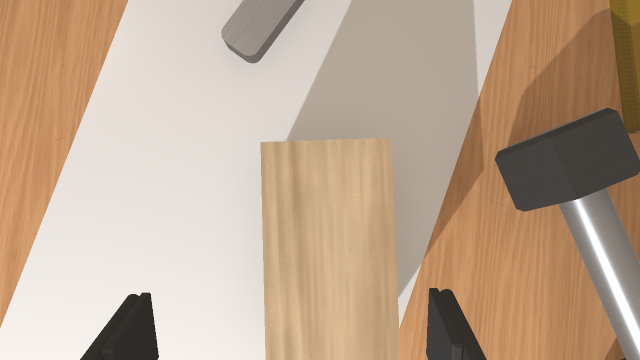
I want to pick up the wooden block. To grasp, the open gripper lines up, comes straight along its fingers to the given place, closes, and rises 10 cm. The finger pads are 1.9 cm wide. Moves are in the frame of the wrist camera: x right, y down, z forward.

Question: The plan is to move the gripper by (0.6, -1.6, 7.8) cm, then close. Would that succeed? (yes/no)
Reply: no

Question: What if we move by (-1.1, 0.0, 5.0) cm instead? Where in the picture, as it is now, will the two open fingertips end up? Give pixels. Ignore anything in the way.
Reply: (171, 284) and (366, 281)

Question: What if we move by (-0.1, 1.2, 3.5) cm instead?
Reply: (185, 329) and (400, 325)
